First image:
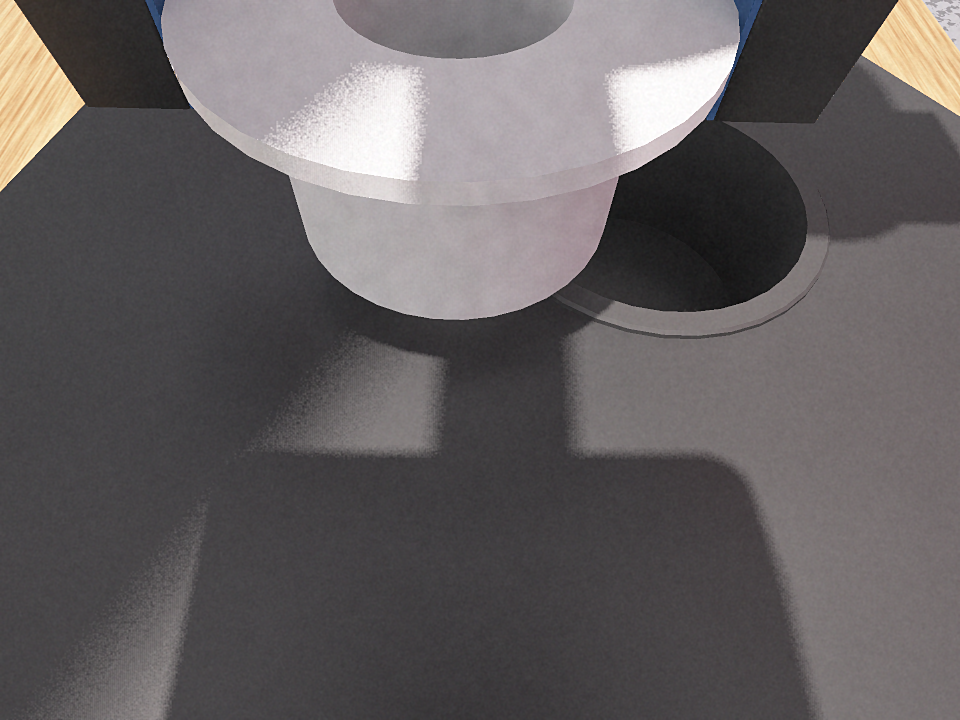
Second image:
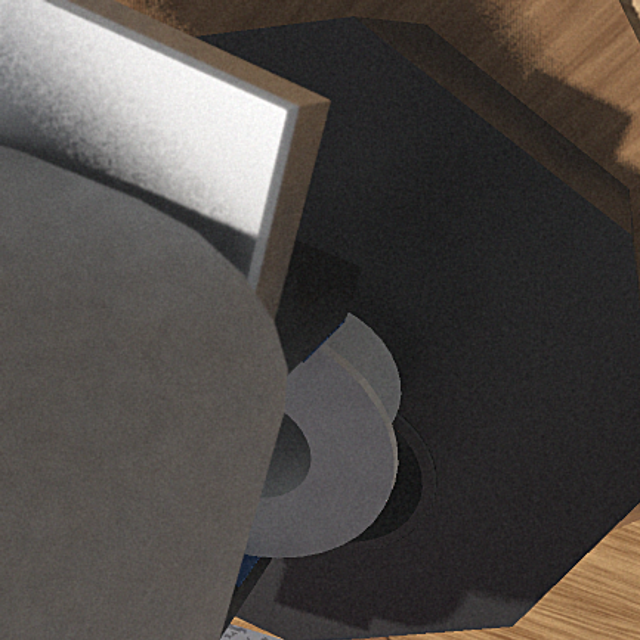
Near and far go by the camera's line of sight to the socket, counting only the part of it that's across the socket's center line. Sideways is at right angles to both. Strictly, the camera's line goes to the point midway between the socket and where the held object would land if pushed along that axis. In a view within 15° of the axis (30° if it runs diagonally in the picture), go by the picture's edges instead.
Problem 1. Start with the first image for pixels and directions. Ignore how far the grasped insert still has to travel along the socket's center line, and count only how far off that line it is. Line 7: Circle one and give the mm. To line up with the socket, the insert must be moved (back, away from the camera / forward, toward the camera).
Back, away from the camera, 13.5 mm
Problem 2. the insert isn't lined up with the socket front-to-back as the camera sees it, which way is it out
forward, toward the camera
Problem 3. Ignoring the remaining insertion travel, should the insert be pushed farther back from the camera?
Yes.
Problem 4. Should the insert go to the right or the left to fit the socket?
It should go to the right.
